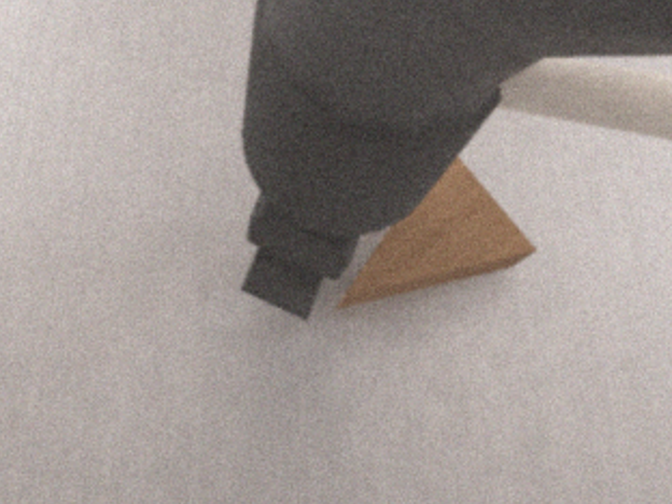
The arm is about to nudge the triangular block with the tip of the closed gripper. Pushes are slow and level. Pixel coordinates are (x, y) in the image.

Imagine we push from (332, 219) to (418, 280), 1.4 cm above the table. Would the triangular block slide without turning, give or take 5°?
No.
